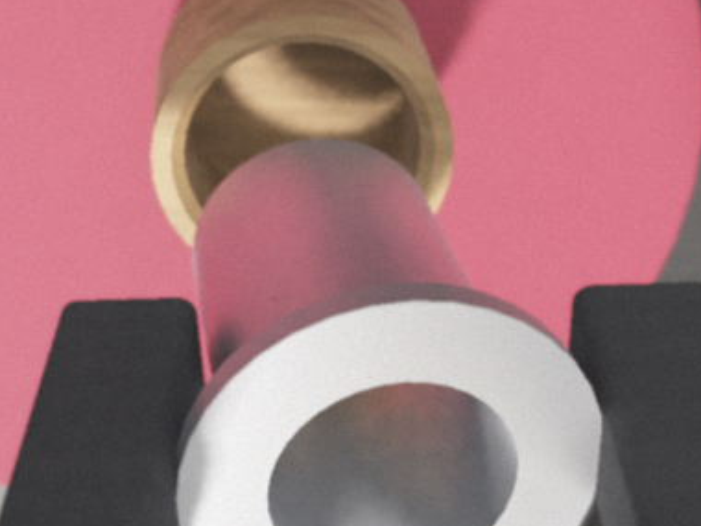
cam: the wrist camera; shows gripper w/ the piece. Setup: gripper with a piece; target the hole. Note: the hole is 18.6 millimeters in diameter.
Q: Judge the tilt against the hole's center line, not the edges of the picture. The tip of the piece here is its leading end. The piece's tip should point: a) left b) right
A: b
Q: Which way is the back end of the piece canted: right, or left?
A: It's canted right.
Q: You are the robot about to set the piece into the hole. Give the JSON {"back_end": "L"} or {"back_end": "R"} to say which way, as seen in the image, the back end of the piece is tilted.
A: {"back_end": "R"}
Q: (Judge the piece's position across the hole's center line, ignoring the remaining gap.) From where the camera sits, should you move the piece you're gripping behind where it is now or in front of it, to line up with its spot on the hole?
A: In front
